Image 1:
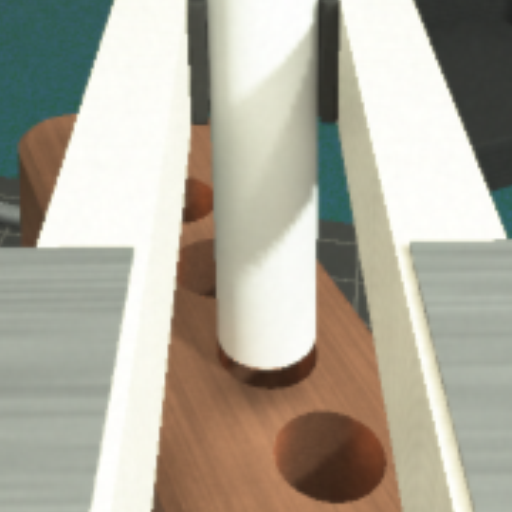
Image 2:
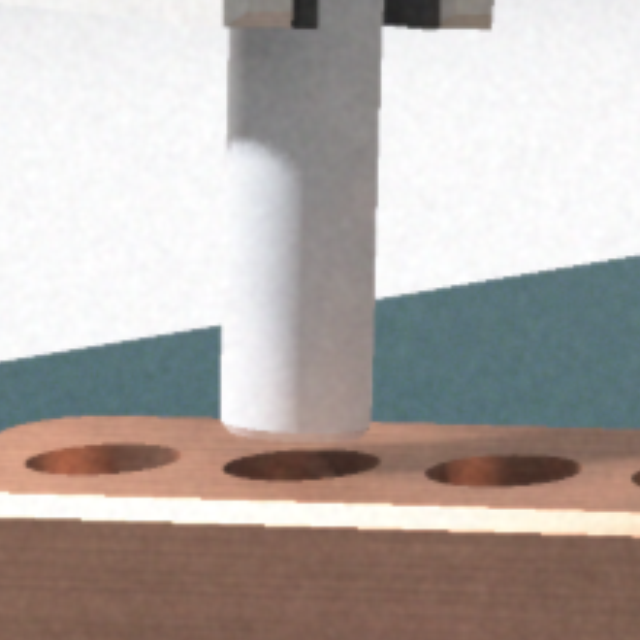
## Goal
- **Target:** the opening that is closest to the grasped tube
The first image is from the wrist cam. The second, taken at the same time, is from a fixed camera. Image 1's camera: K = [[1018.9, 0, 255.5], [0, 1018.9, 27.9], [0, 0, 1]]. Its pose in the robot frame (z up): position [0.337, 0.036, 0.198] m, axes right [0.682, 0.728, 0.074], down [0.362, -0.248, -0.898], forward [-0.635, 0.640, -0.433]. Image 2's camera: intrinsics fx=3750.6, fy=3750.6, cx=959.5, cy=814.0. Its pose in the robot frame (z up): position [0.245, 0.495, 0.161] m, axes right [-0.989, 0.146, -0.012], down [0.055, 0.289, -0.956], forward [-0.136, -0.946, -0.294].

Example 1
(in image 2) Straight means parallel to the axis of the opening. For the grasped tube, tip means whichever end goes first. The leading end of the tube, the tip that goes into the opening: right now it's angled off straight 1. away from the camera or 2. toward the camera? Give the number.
2
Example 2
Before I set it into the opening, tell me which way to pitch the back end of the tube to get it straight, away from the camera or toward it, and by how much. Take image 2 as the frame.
Toward the camera by 2.1°
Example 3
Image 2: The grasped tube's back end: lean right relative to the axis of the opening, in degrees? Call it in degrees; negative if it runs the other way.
+5.0
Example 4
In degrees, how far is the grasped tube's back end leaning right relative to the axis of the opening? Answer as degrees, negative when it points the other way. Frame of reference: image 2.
+5.0
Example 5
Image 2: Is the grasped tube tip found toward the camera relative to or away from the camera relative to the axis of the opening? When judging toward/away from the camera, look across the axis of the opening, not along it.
Away
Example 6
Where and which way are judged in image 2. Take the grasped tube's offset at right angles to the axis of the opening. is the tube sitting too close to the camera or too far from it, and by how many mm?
too far from the camera, 0.8 mm
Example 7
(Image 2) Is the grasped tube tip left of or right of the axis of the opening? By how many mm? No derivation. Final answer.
0.4 mm left
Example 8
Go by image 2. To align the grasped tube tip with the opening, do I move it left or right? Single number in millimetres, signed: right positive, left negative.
+0.4
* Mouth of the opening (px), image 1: (267, 351)
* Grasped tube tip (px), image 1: (266, 338)
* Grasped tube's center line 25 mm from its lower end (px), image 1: (265, 198)
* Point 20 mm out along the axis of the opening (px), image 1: (278, 245)
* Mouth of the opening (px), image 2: (301, 464)
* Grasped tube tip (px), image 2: (295, 431)
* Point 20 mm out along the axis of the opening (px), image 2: (288, 262)
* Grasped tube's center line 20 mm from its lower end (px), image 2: (300, 227)
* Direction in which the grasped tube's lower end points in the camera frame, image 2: [-0.07, 0.97, 0.24]
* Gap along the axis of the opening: 3.2 mm
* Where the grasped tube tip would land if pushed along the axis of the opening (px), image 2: (297, 463)
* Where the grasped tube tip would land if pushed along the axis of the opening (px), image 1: (265, 354)
